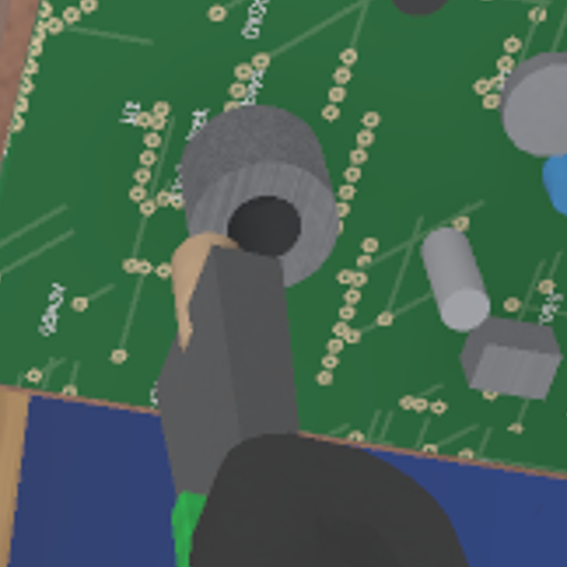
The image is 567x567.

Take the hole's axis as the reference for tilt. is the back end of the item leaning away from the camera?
yes

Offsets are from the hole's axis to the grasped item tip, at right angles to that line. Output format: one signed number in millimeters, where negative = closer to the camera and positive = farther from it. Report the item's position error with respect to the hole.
-1.4

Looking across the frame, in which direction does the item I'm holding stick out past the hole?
To the left.

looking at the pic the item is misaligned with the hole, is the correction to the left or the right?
to the right

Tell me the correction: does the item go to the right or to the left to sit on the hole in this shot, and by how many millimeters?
To the right, 4.3 millimeters
